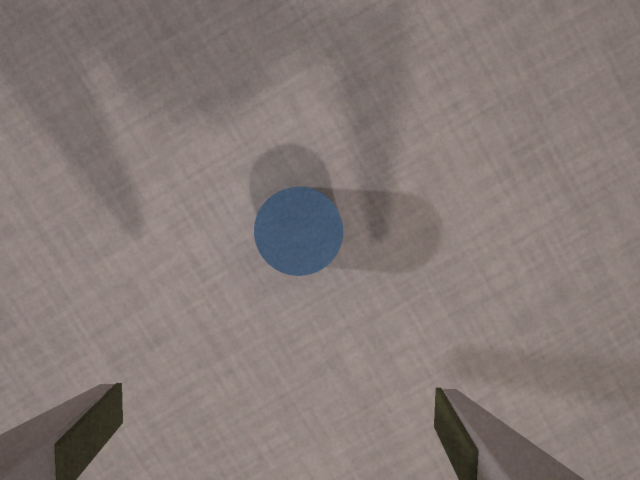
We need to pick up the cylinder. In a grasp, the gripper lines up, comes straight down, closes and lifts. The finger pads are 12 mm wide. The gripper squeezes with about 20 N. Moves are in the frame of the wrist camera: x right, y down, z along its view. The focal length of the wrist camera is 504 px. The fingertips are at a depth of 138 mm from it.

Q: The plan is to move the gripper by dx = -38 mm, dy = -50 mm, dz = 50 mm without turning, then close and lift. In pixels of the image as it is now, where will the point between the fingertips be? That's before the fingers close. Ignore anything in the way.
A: (187, 225)

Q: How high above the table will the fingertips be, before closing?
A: 10 mm

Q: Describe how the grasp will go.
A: A finger hits the cylinder on the way in.
